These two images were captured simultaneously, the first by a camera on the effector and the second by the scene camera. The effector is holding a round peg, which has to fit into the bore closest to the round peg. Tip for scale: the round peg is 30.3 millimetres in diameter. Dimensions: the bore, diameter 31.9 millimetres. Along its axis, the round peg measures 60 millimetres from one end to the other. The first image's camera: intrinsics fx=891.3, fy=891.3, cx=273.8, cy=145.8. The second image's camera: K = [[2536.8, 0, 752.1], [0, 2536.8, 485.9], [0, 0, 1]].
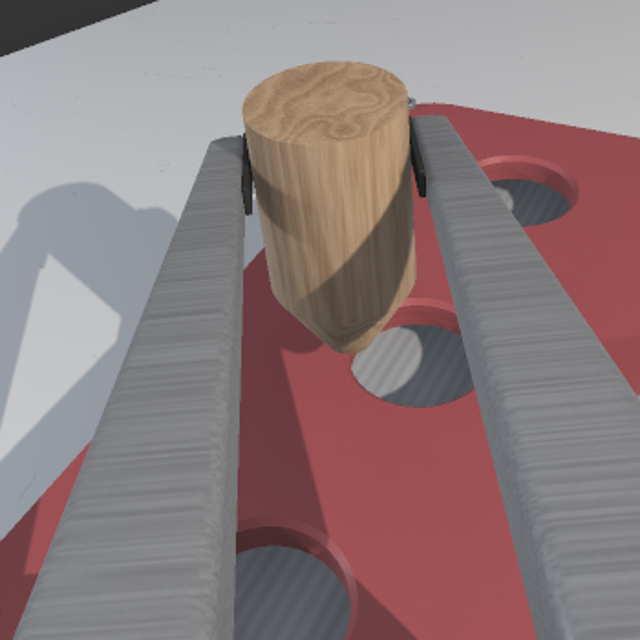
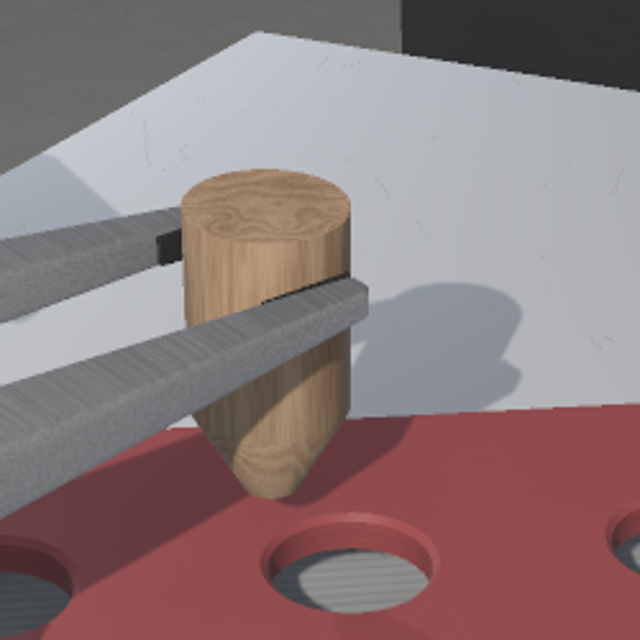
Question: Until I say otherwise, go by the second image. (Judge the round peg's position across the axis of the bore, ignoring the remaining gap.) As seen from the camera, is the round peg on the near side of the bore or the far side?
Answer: far
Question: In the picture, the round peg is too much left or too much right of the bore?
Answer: Too much left
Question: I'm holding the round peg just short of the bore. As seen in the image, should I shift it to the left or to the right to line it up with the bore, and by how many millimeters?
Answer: To the right, 14.9 mm
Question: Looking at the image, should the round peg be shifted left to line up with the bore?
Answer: No
